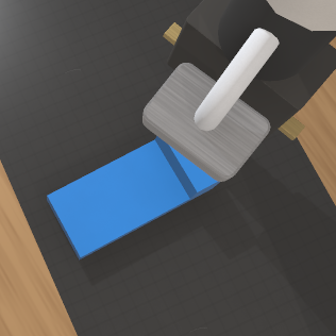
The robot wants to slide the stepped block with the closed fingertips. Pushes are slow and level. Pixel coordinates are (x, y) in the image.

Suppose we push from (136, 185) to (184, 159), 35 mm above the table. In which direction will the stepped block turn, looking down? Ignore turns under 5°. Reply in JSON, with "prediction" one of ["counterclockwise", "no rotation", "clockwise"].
{"prediction": "no rotation"}
